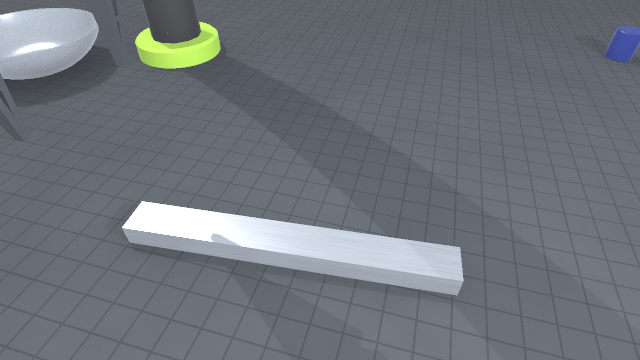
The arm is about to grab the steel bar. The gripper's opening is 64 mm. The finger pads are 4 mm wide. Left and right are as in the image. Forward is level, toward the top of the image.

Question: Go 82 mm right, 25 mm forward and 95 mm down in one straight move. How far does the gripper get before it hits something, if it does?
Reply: About 113 mm
